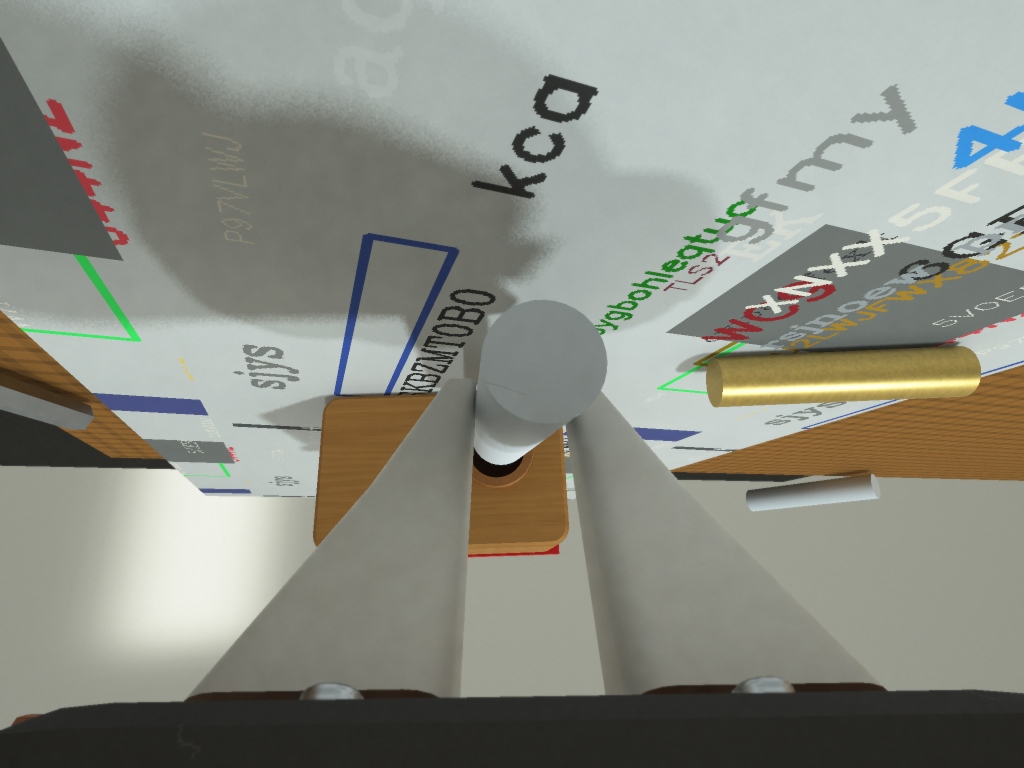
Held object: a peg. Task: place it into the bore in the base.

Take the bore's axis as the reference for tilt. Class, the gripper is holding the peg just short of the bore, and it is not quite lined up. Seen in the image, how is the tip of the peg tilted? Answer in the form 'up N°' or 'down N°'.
up 7°
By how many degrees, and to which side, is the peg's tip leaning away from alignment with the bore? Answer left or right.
5 degrees, left
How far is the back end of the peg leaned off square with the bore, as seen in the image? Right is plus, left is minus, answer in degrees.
5°
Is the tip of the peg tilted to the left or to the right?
The tip is tilted to the left.
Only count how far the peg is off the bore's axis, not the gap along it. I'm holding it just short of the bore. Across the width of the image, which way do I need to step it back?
To the left.
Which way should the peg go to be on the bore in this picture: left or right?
left
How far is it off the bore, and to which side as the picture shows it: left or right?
1 mm to the right
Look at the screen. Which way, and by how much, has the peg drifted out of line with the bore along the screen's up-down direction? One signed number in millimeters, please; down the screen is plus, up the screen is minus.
-2 mm
